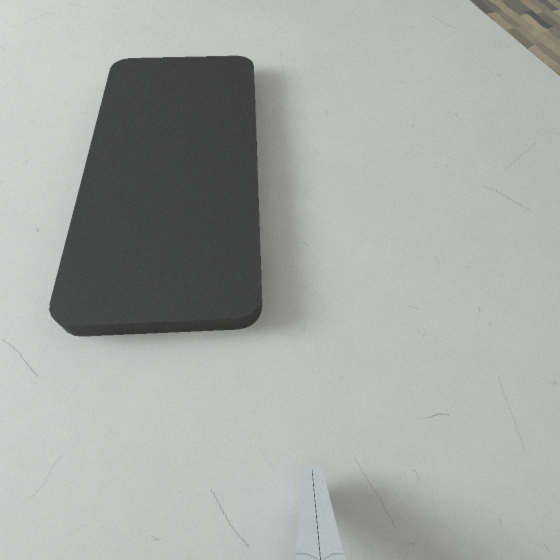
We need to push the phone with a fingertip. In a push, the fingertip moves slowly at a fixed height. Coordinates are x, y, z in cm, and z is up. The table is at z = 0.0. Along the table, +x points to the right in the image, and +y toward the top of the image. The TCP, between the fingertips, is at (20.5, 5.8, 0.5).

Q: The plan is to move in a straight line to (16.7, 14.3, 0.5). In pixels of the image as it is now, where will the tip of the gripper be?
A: (205, 241)

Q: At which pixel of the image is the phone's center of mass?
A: (174, 168)

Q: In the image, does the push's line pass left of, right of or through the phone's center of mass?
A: Through it

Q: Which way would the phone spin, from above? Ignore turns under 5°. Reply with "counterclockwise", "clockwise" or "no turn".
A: no turn
